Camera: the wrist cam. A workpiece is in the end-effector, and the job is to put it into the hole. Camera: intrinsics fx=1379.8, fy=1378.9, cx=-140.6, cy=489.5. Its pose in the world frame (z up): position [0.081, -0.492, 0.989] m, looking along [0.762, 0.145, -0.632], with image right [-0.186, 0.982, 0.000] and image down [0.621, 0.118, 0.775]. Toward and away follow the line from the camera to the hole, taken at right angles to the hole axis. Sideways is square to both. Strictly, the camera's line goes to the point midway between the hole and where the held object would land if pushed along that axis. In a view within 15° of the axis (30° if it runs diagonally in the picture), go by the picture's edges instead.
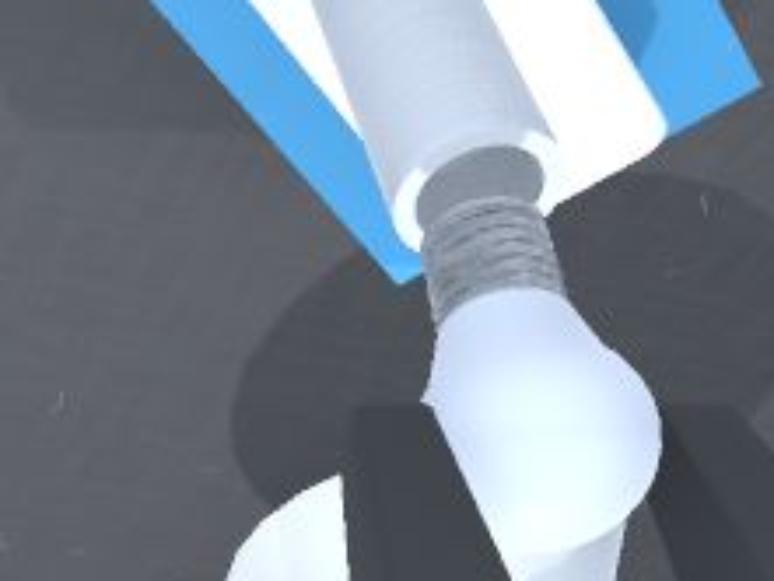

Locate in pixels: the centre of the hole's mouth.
(478, 195)

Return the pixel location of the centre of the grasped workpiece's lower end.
(481, 234)

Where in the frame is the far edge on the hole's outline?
(495, 235)

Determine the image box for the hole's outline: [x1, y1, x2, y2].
[414, 145, 544, 243]

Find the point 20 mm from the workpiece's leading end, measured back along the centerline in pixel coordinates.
(521, 396)

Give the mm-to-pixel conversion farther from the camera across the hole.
6.8

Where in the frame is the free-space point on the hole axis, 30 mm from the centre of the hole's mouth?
(571, 405)

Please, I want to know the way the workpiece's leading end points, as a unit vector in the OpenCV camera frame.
[0.05, -0.85, 0.53]

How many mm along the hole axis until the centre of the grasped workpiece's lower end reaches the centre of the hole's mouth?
8.5 mm

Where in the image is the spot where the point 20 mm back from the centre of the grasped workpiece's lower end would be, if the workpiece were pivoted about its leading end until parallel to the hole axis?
(543, 379)

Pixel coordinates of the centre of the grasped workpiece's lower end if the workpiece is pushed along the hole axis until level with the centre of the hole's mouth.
(457, 181)

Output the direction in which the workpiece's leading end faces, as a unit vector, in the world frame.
[-0.14, 0.03, -0.99]

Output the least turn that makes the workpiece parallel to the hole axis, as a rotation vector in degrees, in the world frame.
[-1, -8, 0]

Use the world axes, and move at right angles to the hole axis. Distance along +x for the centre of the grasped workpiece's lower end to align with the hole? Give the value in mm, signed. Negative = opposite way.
1.3

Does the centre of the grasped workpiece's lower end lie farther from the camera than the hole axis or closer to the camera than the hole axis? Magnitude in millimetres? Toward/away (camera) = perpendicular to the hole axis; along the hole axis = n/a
3.2 mm closer

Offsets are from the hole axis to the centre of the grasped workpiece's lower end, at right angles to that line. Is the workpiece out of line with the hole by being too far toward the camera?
Yes

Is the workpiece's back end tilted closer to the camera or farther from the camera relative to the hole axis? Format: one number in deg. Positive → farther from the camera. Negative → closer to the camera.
4.4

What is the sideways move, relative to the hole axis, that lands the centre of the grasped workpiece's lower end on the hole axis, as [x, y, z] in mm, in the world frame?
[1.3, 3.1, 0.0]

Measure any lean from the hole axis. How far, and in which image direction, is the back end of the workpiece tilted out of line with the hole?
6.6° to the left

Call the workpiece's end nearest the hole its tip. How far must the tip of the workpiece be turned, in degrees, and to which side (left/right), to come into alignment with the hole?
6.6 degrees, left
